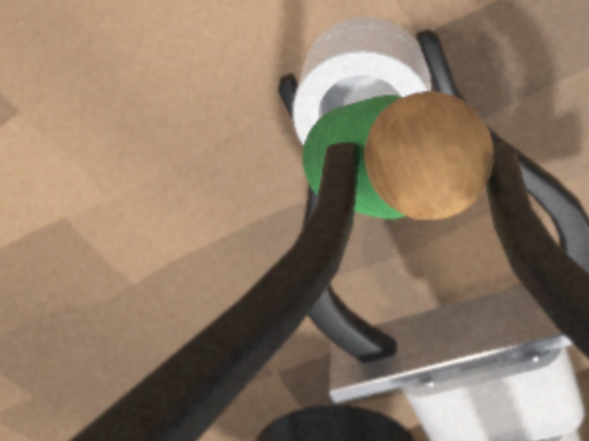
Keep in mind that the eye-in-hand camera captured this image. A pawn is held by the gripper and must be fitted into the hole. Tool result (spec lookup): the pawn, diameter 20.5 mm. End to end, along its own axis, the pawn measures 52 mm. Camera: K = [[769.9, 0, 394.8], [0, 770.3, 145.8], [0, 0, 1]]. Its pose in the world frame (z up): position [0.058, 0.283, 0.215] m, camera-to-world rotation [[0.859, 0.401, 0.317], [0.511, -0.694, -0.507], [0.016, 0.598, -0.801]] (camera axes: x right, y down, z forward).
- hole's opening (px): (362, 116)
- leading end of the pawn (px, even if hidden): (353, 157)
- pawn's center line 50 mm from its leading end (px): (448, 154)
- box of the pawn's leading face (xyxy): [304, 108, 400, 207]
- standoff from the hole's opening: 27.9 mm
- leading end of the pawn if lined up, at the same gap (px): (356, 178)
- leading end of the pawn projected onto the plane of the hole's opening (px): (359, 97)

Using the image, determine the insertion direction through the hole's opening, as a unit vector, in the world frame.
[0.09, -0.11, -0.99]

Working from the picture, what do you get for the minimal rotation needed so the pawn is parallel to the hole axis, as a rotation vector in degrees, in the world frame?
[34, -1, 3]

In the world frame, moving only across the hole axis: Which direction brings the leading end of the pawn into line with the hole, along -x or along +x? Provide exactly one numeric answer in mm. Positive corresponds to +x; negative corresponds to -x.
2.9

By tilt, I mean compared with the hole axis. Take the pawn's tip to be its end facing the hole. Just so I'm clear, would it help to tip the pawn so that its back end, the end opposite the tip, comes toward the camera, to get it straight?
No

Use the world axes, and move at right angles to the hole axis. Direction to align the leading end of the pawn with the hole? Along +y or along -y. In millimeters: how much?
-y, 3.8 mm

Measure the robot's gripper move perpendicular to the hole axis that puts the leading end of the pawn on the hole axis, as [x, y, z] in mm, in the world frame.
[2.9, -3.8, 0.7]

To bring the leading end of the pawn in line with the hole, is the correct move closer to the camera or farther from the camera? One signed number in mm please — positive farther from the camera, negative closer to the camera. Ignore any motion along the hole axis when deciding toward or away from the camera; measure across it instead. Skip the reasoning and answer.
4.7

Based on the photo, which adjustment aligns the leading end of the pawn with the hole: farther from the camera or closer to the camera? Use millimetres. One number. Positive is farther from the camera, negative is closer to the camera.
4.7

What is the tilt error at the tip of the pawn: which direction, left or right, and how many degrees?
Left, 14.8°

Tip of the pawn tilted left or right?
Left
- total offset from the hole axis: 4.8 mm
